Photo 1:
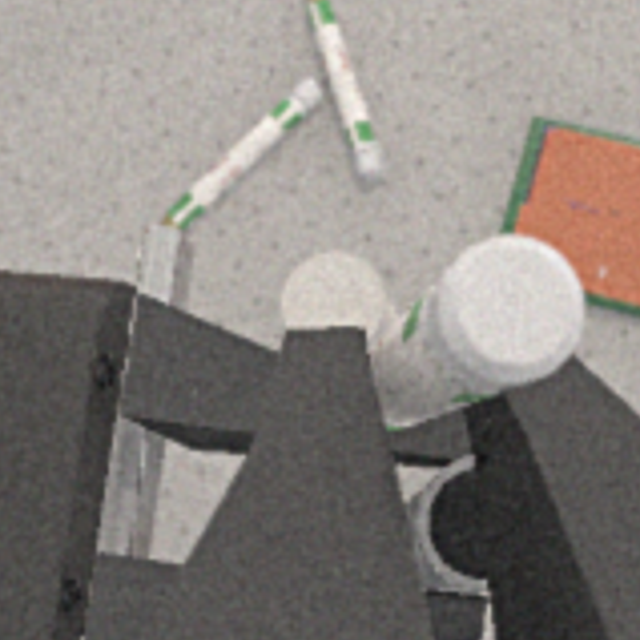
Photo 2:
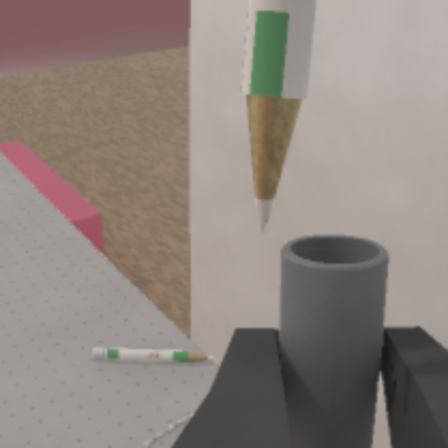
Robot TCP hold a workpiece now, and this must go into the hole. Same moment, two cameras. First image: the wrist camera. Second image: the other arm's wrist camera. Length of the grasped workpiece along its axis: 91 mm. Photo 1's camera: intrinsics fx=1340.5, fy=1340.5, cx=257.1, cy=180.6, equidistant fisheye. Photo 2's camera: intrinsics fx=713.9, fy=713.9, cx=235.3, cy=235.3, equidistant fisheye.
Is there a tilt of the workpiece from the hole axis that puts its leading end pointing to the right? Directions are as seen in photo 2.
No
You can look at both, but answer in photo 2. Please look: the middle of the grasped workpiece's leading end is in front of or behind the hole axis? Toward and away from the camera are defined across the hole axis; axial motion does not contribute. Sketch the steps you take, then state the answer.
Leading end at x=261, y=231, hole at x=335, y=249
Gap along the axis ≈ 8.2 mm
Pushed straight in, it lands at x=260, y=285
Its miss has a component of 38.3 px toward the viewer
Scale that way ≈ 2.09 px/mm
Offset = 38.3 / 2.09 = 18.3 mm
Answer: In front
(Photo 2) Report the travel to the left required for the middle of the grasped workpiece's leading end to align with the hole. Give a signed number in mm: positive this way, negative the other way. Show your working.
Leading end at x=261, y=231, hole at x=335, y=249
Gap along the axis ≈ 8.2 mm
Pushed straight in, it lands at x=260, y=285
Its miss has a component of 72.8 px to the left
Scale that way ≈ 6.34 px/mm
Offset = 72.8 / 6.34 = 11.5 mm
Answer: -11.5
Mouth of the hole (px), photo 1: x=484, y=522
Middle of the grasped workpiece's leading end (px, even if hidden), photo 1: x=371, y=401
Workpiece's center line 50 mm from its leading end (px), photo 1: x=425, y=366
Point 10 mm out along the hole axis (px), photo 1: x=495, y=517
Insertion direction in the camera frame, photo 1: [0.03, 0.31, 0.95]
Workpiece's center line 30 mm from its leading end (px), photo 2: x=281, y=19
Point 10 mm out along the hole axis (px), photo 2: x=337, y=192
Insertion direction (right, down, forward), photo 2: [0.00, 0.96, 0.29]
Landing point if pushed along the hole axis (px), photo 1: x=368, y=410
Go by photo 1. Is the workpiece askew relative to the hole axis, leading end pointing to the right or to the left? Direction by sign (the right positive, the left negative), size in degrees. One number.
-2
